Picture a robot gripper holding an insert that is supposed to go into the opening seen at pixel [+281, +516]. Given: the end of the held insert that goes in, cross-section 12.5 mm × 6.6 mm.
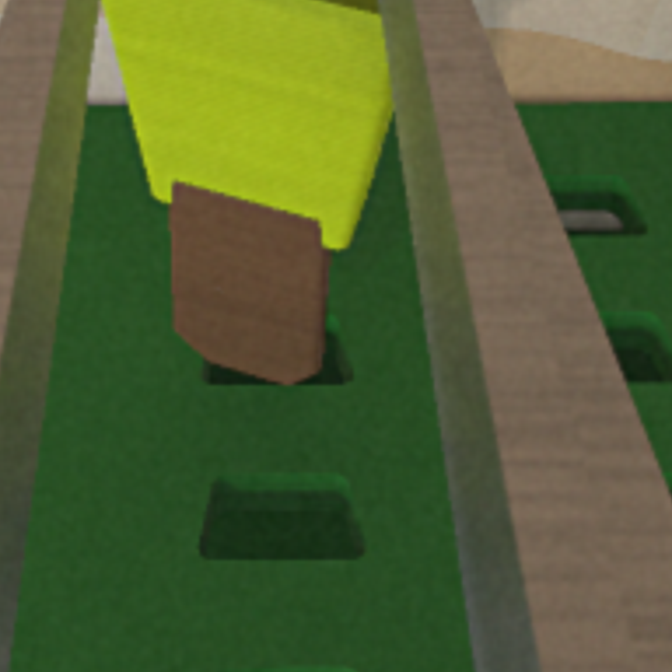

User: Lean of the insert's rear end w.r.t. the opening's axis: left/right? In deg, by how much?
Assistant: 0°
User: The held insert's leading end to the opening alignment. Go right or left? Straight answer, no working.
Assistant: right
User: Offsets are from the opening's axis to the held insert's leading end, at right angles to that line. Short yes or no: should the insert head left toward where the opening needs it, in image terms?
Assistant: No
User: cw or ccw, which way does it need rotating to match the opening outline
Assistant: ccw
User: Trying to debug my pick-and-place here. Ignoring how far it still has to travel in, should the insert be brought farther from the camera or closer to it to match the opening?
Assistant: Closer
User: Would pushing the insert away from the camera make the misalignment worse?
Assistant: Yes
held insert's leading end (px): [255, 352]
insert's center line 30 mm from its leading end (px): [260, 104]
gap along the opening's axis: 5 mm
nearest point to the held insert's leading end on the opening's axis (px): [282, 481]
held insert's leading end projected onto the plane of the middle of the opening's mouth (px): [255, 388]
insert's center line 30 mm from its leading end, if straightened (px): [257, 104]
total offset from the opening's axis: 12 mm
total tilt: 0°
